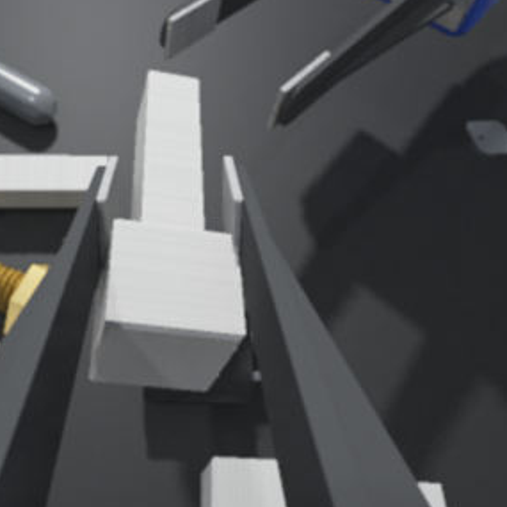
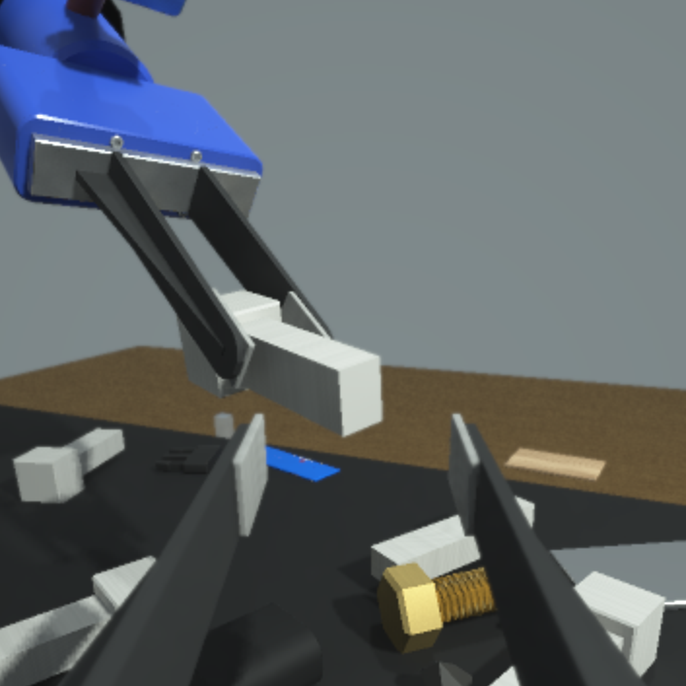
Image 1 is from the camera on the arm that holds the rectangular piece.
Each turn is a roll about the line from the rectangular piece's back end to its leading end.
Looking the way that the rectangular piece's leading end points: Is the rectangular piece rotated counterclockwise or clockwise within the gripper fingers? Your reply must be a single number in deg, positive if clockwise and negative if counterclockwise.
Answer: 13
